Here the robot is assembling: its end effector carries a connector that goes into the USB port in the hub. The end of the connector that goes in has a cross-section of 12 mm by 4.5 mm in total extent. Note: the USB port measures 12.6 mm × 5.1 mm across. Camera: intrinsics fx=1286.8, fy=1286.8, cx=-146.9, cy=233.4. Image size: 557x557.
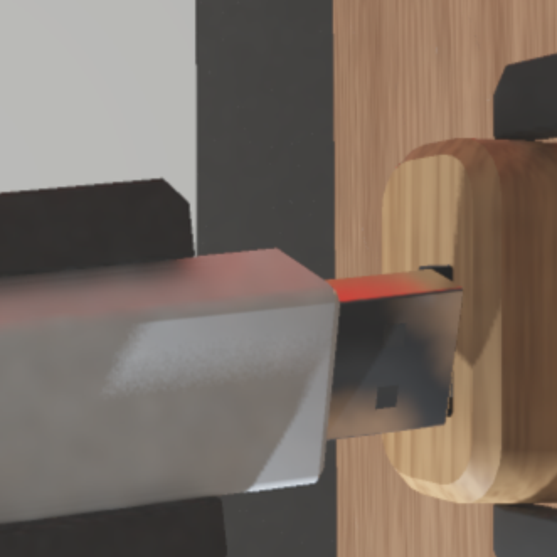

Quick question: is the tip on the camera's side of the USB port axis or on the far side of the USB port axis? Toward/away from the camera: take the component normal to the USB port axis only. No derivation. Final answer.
camera's side
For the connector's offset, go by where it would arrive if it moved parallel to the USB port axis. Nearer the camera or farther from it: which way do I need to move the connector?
Farther from it.
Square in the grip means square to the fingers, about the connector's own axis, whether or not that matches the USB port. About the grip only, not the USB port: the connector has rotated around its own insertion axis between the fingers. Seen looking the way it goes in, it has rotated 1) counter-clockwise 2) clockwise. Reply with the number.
2
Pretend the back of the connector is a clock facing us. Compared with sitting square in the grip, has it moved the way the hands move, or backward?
It has moved the way the hands move, 22°.
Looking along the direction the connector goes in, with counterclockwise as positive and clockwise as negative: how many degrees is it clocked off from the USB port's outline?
-22°
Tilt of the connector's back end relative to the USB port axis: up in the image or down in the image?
down
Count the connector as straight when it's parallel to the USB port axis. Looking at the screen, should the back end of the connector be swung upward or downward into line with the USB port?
upward
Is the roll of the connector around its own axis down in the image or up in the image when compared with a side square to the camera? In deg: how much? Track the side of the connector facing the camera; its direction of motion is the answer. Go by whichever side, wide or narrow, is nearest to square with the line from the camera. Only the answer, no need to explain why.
down, 28°
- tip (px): (439, 347)
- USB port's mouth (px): (434, 340)
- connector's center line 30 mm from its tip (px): (82, 388)
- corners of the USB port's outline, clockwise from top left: (417, 265), (453, 264), (453, 418), (416, 412)
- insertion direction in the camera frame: [0.99, 0.03, 0.15]
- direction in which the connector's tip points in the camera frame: [0.98, -0.09, 0.16]
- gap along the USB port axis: 3 mm
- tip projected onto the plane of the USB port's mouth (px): (470, 347)
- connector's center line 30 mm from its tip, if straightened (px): (79, 338)
